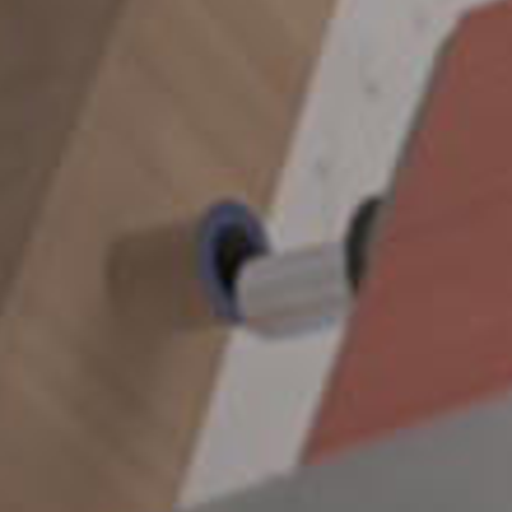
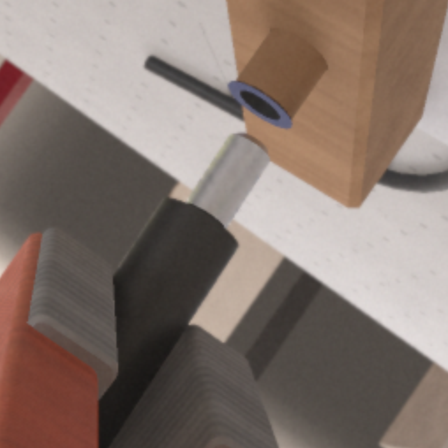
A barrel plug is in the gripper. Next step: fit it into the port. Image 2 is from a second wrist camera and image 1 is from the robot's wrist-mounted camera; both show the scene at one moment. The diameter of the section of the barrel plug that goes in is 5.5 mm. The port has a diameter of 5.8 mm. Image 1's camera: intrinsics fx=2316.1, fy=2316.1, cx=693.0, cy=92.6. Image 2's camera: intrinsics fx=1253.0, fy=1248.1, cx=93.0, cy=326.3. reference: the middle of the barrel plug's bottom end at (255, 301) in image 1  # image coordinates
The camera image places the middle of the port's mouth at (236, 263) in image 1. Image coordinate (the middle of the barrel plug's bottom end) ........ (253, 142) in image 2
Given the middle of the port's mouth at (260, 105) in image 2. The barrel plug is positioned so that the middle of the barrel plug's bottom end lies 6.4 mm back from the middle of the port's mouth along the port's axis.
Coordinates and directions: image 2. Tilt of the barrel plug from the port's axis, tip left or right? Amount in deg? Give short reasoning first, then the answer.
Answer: Tip at (253, 142)
20 mm back along its center line: (157, 289)
If it were straight, that would be at (151, 287)
The difference has a component of 5.6 px right
At about 9.01 px/mm, that's 5.6 / 9.01 = 0.6 mm
Its tail end leans asin(0.6 / 20) = 2° that way, so its tip points left
So: Left, 2°
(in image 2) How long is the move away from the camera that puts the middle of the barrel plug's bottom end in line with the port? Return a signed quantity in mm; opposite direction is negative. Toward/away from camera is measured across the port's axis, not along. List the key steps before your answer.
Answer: Image 2: tip at (253, 142), port at (260, 105)
Image 1: tip at (255, 301), port at (236, 263)
Let g be the gap along the axis, d the offset away from image 2's camera, and s the offset to the right in image 2
s ≈ 1.9 mm
In image 2 it looks 3.8 mm out along the axis: 0.96 g + 0.28 d = 3.8
In image 1 it looks 2.7 mm across the axis (down is positive): -0.51 d - 0.86 s = 2.7
Solving: g = 6.4 mm, d = -8.5 mm
So: 8.5
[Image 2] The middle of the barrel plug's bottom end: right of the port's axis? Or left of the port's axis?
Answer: Right
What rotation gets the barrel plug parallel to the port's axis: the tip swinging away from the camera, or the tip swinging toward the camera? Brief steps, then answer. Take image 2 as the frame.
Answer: If it were straight, the barrel plug would be seen about 75° from end-on
It's seen about 73° from end-on
Its tail end leans 75 - 73 = 2° toward the camera, so its tip points away from the camera
So: Toward
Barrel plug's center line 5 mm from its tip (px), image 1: (316, 288)
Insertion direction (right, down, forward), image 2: [0.57, -0.82, 0.07]
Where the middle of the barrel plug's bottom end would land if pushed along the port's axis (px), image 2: (285, 96)
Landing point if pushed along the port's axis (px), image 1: (175, 319)
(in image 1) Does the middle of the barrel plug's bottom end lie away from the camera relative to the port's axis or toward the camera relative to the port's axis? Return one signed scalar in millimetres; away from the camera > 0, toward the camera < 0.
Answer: -8.1
